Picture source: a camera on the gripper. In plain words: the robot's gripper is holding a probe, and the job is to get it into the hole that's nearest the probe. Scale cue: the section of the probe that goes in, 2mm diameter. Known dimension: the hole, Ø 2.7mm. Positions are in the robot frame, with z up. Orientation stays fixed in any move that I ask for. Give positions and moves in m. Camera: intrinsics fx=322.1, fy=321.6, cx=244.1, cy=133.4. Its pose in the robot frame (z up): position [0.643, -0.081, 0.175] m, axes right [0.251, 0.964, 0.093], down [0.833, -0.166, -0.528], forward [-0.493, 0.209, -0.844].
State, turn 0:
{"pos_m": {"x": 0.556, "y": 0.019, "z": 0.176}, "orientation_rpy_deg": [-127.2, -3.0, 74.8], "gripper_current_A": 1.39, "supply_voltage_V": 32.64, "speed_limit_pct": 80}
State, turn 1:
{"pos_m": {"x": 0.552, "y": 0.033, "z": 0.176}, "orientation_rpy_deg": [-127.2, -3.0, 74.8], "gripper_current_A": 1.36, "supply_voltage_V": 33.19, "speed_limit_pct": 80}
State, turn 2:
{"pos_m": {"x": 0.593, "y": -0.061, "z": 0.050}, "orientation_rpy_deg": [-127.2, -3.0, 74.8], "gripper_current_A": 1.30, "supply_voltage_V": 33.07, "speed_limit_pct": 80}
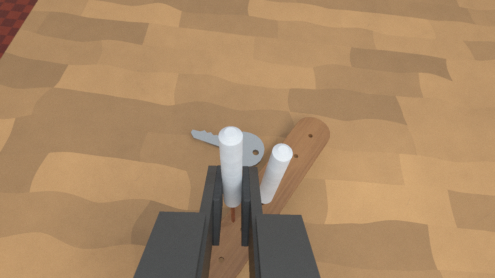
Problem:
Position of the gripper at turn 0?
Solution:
{"x": 0.556, "y": 0.019, "z": 0.176}
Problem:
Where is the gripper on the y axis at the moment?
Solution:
-0.061 m
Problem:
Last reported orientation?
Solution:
[-127.2, -3.0, 74.8]
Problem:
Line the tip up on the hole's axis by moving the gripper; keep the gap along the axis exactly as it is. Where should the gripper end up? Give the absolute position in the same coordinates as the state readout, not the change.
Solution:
{"x": 0.597, "y": -0.057, "z": 0.050}
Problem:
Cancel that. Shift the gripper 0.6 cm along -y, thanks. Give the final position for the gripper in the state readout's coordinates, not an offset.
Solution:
{"x": 0.593, "y": -0.067, "z": 0.050}
